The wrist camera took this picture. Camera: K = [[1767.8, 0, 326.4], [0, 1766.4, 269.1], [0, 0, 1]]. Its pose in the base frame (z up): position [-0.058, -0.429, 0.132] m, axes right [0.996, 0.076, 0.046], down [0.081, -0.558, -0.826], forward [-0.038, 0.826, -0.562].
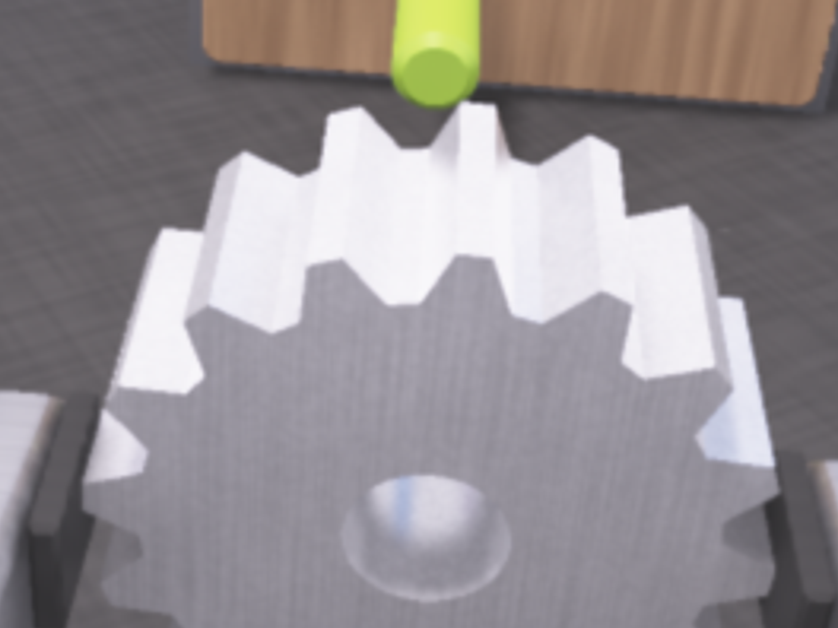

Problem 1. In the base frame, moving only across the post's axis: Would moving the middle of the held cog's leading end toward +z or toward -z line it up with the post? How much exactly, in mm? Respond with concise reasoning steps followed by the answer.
Move to the right ≈ -1.3 mm, along [1.00, 0.00, 0.04]
Move further from the camera ≈ 0.1 mm, along [0.04, 0.00, -1.00]
z: -1.3 × 0.04 + 0.1 × -1.0 = -0.2 mm
Answer: 0.2 mm -z
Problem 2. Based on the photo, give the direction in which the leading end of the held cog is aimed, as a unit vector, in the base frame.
[0.00, 1.00, 0.01]
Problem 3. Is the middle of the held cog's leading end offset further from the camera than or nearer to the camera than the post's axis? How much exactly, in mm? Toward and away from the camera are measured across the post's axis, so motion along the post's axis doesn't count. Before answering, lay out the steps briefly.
Leading end at (433, 372), post at (435, 76)
Gap along the axis ≈ 55.1 mm
Pushed straight on, it lands at (446, 76)
Its miss has a component of 0.6 px nearer to the camera
Scale that way ≈ 7.88 px/mm
Offset = 0.6 / 7.88 = 0.1 mm
Answer: 0.1 mm nearer
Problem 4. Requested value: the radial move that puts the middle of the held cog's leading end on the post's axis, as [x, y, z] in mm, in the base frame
[-1.3, 0.0, -0.1]
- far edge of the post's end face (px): (433, 105)
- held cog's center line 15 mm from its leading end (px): (428, 487)
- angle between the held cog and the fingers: 0 degrees
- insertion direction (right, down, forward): [0.08, -0.56, 0.83]
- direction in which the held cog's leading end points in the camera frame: [0.08, -0.56, 0.82]
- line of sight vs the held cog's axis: 38 degrees
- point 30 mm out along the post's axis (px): (427, 218)
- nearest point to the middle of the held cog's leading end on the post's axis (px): (418, 372)
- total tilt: 0 degrees
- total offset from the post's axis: 1.3 mm
